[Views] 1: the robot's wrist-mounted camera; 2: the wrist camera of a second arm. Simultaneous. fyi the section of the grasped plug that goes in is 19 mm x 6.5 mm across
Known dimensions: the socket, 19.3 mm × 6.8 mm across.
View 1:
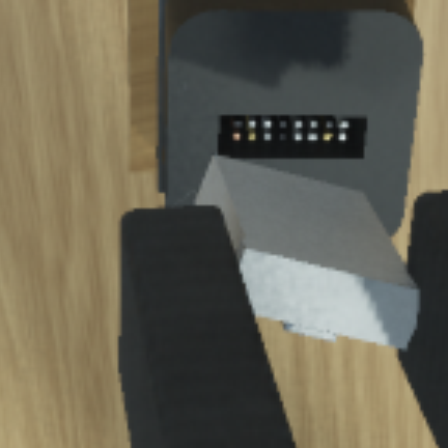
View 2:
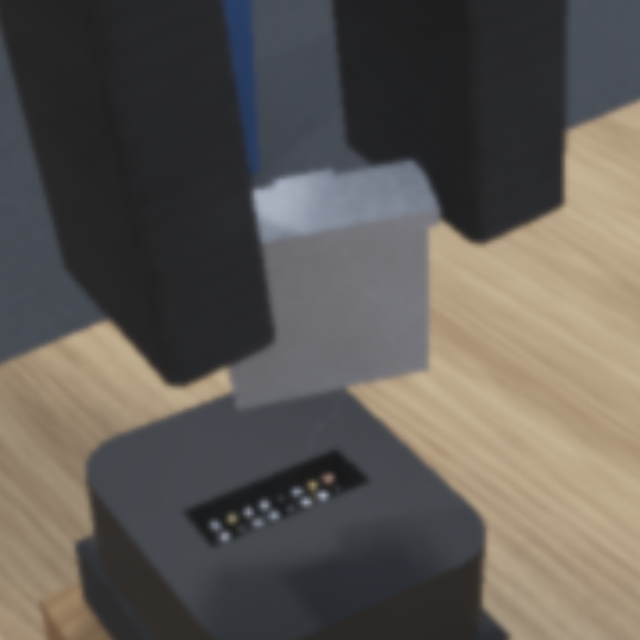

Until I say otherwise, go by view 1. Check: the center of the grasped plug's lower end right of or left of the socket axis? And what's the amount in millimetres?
left, 3.0 mm
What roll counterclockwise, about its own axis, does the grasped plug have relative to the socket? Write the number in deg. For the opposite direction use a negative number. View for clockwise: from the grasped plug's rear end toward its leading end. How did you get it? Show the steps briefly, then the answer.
Across its leading end, its midline runs from (203, 176) to (352, 214)
Matched to the socket, that would run from (198, 200) to (357, 191)
So it's rolled about 19° clockwise
Final answer: -19
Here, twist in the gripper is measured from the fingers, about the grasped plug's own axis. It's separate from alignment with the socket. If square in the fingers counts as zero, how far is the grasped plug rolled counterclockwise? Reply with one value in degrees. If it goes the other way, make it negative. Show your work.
Across its leading end, its midline runs from (203, 176) to (352, 214)
Square in the fingers, that would run from (198, 200) to (357, 191)
So it's rolled about 19° clockwise
Final answer: -19
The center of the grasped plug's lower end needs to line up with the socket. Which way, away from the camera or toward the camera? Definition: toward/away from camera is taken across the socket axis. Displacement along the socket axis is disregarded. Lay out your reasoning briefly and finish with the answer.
View 1: leading end at (278, 195), socket at (291, 137)
View 2: leading end at (326, 369), socket at (277, 496)
Let g be the gap along the axis, d the offset away from view 1's camera, and s the offset to the right in view 1
s ≈ -3.0 mm
In view 1 it looks 6.3 mm out along the axis: 0.58 g + 0.81 d + 0.01 s = 6.3
In view 2 it looks 5.4 mm across the axis (right is positive): -0.66 d - 0.75 s = 5.4
Solving: g = 17.6 mm, d = -4.8 mm
Final answer: away
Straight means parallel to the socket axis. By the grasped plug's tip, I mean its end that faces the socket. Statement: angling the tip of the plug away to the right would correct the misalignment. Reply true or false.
true
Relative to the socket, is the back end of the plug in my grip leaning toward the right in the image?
Yes
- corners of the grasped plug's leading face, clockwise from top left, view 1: (213, 152), (362, 190), (342, 237), (194, 200)
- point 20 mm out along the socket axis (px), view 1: (313, 237)
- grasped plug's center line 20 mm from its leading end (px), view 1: (325, 296)
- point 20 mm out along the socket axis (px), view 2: (269, 340)
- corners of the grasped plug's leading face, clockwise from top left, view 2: (224, 365), (411, 327), (428, 372), (237, 412)
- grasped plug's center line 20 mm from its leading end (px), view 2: (315, 210)
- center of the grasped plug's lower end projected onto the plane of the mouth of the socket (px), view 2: (328, 503)
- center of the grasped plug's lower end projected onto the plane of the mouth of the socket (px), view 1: (263, 112)
